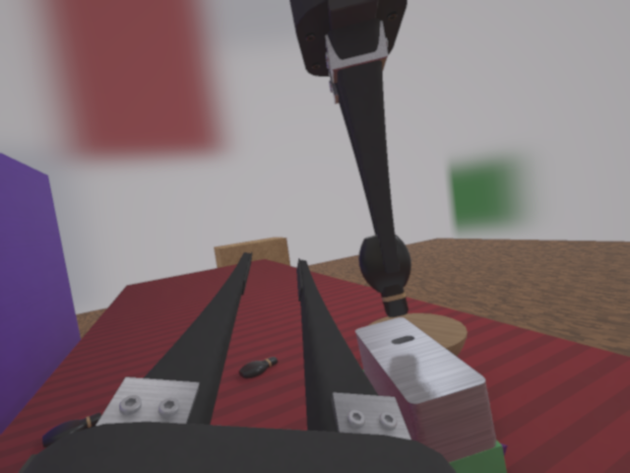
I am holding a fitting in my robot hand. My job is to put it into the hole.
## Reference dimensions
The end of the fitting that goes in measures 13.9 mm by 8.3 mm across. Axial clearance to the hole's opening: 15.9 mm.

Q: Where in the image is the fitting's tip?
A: x=397, y=314

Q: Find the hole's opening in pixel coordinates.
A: x=402, y=339

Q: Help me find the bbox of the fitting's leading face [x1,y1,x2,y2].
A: [388, 311, 407, 317]

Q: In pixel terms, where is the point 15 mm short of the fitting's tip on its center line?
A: x=391, y=290

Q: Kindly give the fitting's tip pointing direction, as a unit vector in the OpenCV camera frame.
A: [0.26, 0.96, 0.09]

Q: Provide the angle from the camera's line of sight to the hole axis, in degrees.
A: 65

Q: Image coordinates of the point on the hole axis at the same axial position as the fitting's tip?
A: x=397, y=314

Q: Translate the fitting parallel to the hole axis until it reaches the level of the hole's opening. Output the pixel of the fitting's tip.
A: x=403, y=339

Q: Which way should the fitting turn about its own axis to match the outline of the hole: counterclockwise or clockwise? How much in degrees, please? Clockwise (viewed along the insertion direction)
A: 13 deg counterclockwise

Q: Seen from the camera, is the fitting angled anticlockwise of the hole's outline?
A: No

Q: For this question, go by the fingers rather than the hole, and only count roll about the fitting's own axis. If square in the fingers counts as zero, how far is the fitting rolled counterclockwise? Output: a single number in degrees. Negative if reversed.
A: 0
